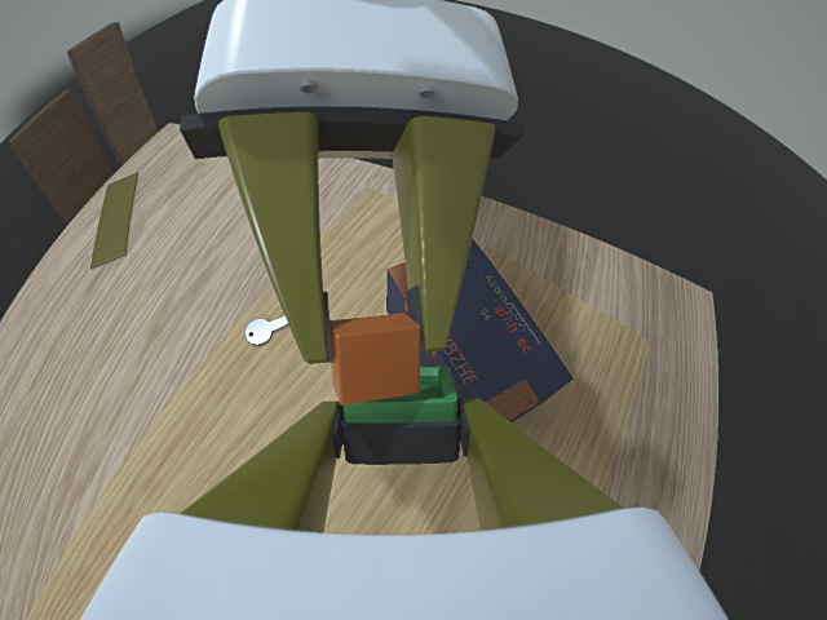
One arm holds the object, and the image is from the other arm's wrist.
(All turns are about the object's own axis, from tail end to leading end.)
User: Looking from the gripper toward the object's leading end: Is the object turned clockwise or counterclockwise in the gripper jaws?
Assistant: counterclockwise
